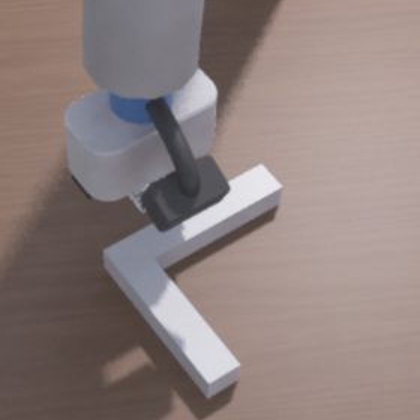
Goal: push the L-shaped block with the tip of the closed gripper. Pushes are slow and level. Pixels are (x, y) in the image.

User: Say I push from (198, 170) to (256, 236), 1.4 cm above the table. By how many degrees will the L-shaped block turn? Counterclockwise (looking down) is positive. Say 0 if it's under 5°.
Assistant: -28
